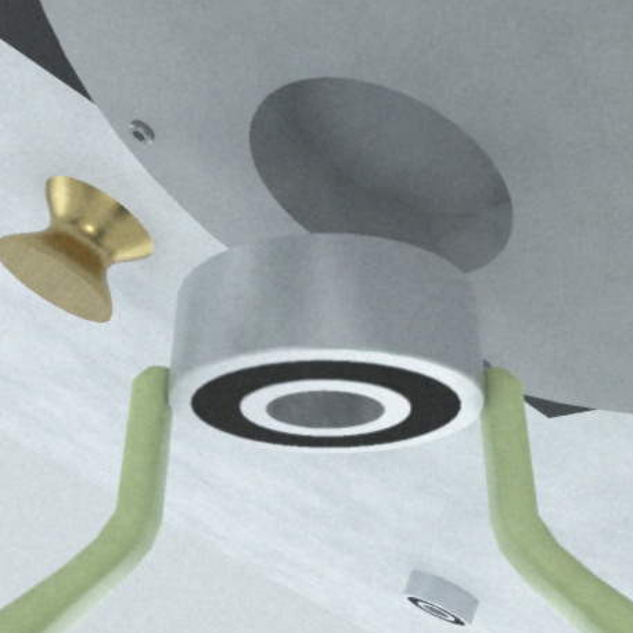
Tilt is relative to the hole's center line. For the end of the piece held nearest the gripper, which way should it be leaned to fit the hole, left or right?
left
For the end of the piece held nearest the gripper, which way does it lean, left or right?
right
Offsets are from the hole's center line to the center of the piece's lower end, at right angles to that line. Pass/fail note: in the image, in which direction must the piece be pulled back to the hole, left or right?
Left
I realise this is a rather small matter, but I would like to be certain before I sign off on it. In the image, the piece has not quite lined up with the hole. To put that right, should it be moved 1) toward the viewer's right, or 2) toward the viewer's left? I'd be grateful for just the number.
2
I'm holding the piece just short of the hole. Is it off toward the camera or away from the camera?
It's off away from the camera.
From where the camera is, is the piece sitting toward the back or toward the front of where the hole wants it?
back
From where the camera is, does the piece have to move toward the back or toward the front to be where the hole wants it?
front
